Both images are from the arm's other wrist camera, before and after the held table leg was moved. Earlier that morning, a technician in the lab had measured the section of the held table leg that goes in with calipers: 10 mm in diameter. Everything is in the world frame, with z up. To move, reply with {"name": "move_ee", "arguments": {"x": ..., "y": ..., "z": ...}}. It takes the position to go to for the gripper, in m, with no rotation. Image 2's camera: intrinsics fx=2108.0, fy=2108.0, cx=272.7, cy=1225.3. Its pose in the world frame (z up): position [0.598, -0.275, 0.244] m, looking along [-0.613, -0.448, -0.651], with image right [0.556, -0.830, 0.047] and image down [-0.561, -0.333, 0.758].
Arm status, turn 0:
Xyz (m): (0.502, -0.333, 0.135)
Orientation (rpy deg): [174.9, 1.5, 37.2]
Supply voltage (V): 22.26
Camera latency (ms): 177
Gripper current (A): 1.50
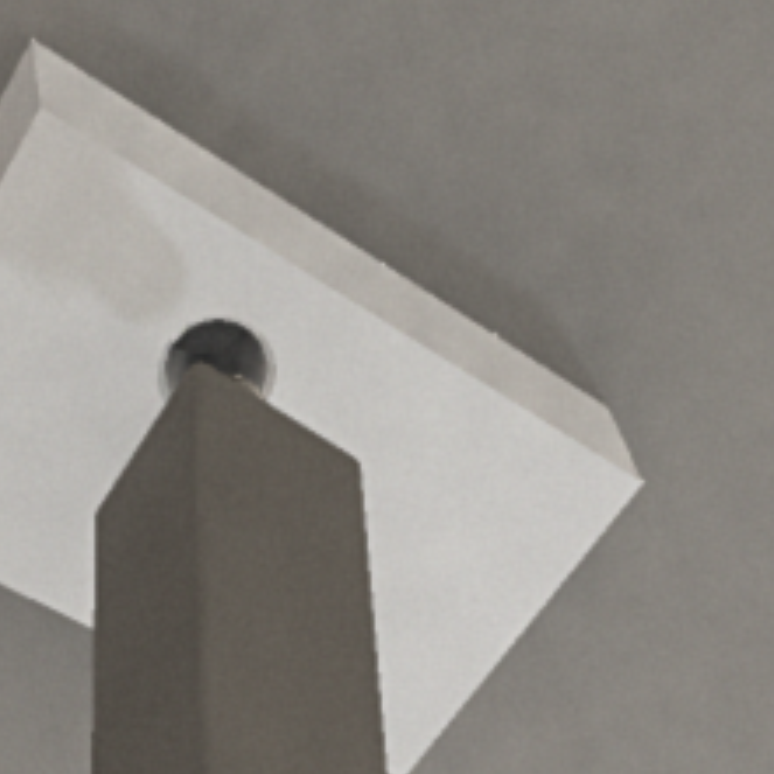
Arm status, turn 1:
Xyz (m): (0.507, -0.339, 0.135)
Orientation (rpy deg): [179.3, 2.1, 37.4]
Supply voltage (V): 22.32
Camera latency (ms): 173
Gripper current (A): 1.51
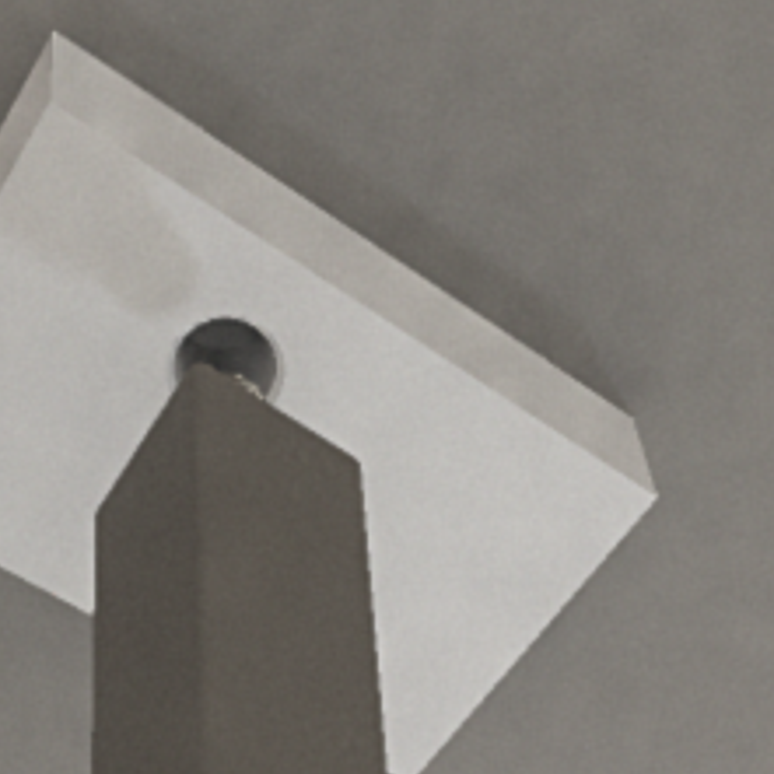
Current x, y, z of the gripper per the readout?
(0.507, -0.339, 0.135)
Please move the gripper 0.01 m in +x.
{"name": "move_ee", "arguments": {"x": 0.517, "y": -0.339, "z": 0.135}}
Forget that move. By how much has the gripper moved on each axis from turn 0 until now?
(0.005, -0.006, 0.000)
